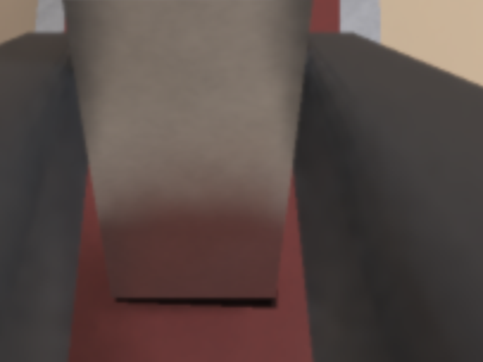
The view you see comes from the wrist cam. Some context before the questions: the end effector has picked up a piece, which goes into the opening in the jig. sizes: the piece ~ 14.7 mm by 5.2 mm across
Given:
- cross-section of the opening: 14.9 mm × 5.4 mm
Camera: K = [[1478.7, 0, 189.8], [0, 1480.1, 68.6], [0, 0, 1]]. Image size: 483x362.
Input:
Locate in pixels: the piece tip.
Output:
[193, 269]
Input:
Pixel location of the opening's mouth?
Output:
[197, 277]
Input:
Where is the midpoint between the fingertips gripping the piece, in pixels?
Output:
[190, 93]
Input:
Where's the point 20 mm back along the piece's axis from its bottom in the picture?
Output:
[191, 180]
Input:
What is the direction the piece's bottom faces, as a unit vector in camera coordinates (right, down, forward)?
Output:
[0.01, 0.47, 0.88]
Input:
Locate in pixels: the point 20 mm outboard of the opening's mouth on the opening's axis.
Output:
[196, 192]
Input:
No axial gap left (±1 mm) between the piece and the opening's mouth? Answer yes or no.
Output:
No
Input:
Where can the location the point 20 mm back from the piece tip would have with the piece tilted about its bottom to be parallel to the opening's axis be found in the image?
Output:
[191, 180]
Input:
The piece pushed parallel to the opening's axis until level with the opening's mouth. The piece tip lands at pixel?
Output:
[193, 286]
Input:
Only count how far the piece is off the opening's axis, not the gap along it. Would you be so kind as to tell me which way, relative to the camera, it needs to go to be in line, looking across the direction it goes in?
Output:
Away from the camera
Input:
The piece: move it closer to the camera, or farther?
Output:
Farther
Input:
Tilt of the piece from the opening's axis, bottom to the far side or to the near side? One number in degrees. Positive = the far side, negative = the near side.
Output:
0
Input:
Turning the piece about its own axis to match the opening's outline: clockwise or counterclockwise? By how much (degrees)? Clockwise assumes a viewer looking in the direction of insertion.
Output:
2° clockwise
